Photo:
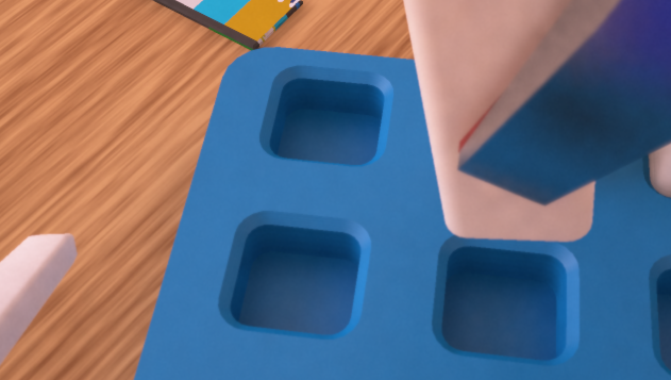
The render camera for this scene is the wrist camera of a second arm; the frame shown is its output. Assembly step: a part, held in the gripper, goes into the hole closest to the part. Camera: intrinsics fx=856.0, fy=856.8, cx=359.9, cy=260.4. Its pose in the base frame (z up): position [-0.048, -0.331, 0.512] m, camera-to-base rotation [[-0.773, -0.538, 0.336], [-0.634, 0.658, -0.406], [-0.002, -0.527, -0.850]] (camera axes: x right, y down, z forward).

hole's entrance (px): [506, 295]
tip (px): [520, 181]
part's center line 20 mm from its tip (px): [516, 94]
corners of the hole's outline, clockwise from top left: [450, 238], [568, 251], [568, 358], [440, 343]
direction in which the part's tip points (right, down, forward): [0.19, 0.52, 0.83]
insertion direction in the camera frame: [0.00, 0.53, 0.85]
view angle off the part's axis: 37°
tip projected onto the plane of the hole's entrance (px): [492, 291]
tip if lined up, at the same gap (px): [538, 186]
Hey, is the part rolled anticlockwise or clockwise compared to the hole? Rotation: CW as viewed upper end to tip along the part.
clockwise
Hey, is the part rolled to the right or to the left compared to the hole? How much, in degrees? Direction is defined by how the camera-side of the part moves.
2° left
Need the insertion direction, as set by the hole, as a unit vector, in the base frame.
[0.00, 0.00, -1.00]
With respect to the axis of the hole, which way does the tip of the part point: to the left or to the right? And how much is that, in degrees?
10° right
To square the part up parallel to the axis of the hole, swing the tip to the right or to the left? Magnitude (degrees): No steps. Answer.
10° left
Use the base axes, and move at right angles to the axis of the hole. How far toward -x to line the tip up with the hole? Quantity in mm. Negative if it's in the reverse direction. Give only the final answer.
2.6
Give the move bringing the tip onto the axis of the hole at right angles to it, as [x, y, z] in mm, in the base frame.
[-2.6, -1.0, 0.0]
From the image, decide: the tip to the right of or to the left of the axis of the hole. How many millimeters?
2.8 mm left
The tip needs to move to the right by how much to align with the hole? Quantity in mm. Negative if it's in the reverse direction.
2.8
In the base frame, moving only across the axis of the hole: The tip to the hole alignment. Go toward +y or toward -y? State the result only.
-y
